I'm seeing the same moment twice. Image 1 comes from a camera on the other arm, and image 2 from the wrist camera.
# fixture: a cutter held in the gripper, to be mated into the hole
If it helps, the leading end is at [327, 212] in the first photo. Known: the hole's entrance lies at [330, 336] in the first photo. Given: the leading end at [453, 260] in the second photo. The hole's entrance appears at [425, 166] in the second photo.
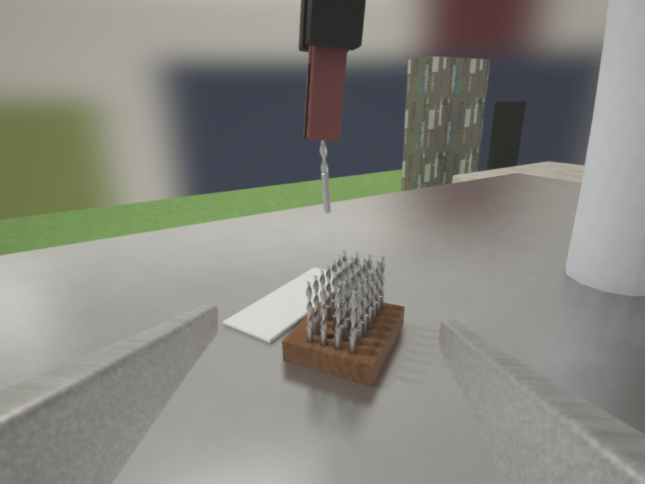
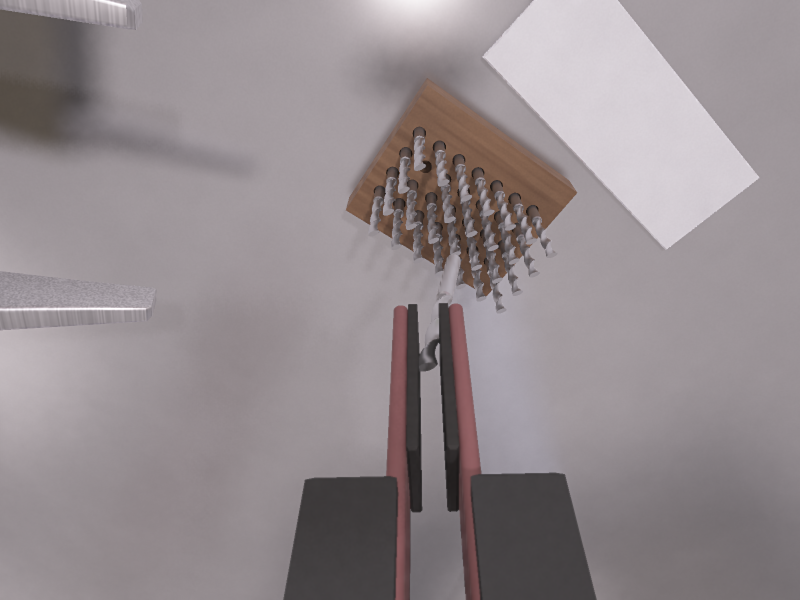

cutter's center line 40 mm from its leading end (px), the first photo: [323, 146]
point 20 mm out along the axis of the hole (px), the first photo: [329, 309]
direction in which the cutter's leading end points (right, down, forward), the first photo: [0.07, 0.87, 0.49]
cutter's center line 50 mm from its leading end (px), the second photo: [430, 353]
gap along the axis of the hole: 82.6 mm
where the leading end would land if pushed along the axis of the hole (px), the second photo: [442, 167]
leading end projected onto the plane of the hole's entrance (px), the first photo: [328, 330]
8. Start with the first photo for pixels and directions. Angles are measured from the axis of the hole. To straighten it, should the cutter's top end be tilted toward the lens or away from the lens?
Away from the lens, 10 degrees.
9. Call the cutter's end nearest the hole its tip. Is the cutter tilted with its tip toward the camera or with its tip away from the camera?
It's tilted 10° with its tip away from the camera.
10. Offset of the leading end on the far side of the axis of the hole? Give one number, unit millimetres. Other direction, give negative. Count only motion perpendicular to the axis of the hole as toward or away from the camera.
6.8
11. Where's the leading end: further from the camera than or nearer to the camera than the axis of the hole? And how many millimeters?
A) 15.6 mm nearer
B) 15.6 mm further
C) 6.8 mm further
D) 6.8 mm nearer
C
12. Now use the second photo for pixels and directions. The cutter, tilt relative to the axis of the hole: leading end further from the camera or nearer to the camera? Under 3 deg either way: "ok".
further
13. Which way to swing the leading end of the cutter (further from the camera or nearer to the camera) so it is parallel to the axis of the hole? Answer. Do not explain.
nearer
